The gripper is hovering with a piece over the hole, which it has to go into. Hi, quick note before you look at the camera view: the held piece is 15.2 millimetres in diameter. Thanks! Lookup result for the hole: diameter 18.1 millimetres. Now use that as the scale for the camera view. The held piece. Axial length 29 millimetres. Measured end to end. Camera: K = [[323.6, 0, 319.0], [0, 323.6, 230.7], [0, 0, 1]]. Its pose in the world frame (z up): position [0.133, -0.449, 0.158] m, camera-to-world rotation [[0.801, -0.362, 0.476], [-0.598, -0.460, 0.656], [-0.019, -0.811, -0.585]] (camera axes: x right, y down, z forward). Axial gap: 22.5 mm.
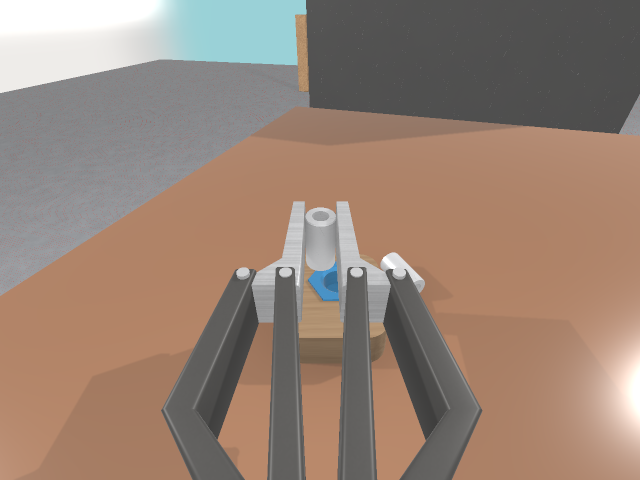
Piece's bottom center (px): (320, 260)
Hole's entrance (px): (338, 279)
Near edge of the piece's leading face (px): (320, 271)
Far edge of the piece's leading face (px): (320, 251)
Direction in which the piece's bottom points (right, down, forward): [0.00, 0.78, 0.62]
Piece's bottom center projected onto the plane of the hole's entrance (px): (321, 290)
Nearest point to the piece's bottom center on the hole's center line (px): (339, 249)
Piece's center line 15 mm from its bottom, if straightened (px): (320, 237)
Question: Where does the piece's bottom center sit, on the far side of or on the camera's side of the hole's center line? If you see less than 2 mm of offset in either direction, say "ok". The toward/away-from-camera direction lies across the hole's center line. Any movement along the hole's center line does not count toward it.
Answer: Camera's side
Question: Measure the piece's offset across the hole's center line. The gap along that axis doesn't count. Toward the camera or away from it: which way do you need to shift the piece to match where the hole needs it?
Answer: Away
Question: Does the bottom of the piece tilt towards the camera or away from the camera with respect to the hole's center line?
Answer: Away
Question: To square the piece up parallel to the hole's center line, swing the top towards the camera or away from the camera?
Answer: Away
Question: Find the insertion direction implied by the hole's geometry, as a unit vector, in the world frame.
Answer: [0.00, 0.00, -1.00]
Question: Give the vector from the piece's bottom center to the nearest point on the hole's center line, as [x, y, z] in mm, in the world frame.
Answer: [13.6, 1.1, 0.0]
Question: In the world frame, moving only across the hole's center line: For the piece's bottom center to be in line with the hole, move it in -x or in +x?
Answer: +x
